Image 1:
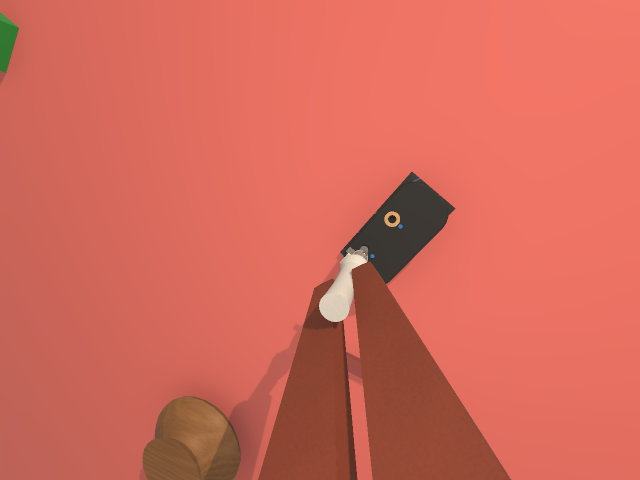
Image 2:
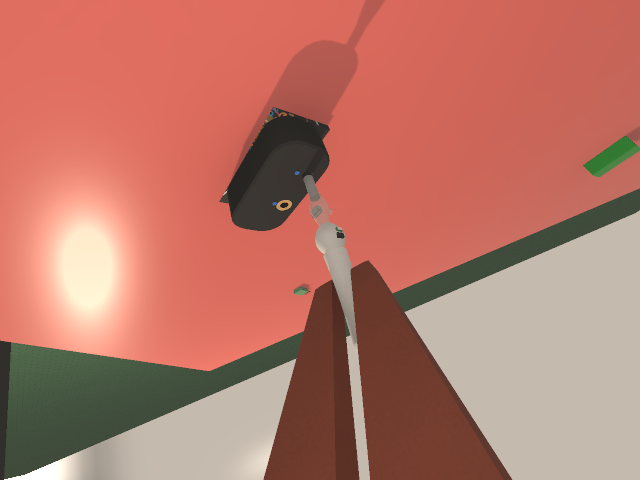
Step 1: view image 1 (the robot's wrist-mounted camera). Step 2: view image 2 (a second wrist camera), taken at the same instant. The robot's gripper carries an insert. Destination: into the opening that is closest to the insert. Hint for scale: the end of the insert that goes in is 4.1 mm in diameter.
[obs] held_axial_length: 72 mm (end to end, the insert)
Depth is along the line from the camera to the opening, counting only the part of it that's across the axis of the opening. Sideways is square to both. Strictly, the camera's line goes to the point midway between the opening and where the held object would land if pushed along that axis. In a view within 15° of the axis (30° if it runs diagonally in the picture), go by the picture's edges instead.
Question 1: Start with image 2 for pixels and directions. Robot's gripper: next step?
It's lined up and straight, so push it straight in.
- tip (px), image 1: (364, 249)
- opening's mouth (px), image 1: (364, 249)
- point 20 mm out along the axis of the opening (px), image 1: (359, 259)
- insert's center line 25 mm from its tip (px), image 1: (357, 263)
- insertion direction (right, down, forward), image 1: [0.25, -0.20, 0.95]
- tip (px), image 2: (308, 178)
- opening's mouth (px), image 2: (307, 175)
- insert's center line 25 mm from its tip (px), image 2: (324, 224)
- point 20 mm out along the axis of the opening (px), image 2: (319, 211)
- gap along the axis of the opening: 1.6 mm
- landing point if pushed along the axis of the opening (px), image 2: (307, 175)
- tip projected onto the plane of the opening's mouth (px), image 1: (364, 249)

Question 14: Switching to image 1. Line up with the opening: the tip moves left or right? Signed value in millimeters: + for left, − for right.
0.0
